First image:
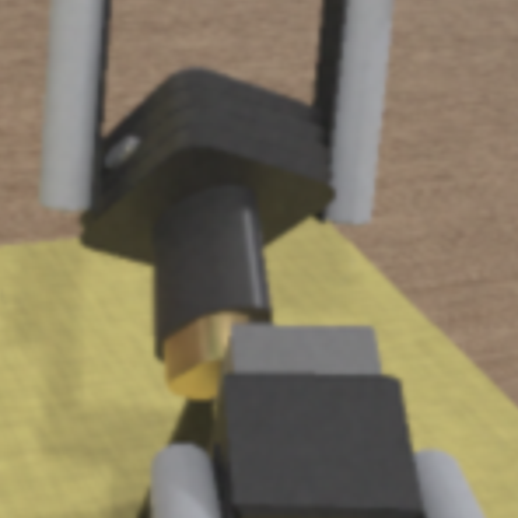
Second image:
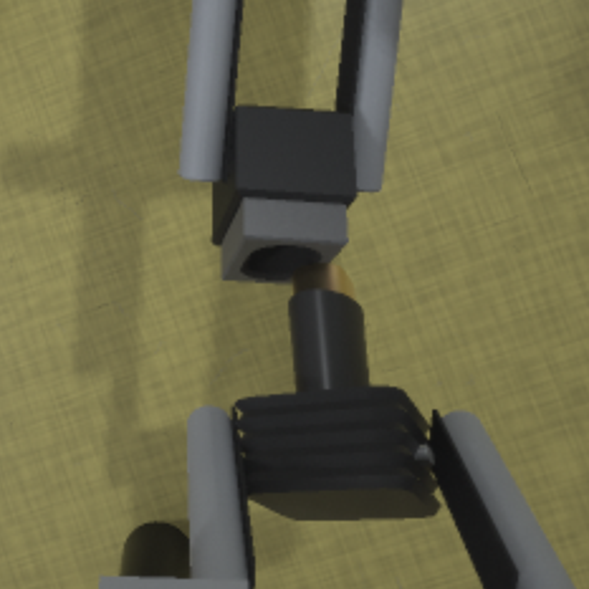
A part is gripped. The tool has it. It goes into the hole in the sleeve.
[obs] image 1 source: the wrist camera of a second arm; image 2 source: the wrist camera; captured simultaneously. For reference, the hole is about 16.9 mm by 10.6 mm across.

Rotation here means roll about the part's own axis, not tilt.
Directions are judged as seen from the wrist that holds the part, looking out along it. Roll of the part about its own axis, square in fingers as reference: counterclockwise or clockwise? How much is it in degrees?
24° counterclockwise
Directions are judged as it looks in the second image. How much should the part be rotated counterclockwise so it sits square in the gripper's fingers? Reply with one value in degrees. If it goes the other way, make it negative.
-24
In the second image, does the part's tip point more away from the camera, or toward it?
Away
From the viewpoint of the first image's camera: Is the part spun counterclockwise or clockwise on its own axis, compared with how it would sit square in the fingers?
Clockwise
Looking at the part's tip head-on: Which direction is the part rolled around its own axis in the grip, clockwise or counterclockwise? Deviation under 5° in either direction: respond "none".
Clockwise
